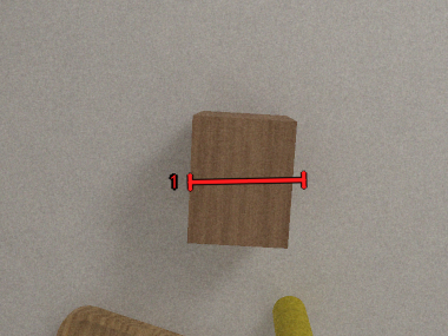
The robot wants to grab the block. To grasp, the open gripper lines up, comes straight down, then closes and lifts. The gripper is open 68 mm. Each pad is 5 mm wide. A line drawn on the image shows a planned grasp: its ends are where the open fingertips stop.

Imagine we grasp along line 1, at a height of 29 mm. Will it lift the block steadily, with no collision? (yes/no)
yes
